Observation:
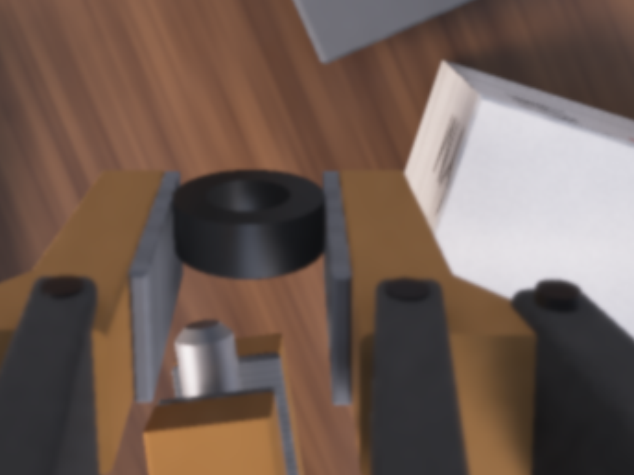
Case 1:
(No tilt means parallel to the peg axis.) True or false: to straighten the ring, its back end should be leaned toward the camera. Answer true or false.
false
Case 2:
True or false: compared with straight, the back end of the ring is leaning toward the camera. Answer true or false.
true
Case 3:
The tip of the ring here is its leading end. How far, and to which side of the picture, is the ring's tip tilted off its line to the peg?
6° to the left
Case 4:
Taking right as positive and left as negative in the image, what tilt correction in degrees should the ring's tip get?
6°
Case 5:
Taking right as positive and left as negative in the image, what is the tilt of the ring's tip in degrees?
-6°
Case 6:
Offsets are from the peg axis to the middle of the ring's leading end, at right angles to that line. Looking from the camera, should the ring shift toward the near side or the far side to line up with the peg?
Far side
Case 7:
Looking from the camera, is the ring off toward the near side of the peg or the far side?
Near side
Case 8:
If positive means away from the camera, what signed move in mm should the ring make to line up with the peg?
+5.3 mm
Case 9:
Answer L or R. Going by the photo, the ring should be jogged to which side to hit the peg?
L
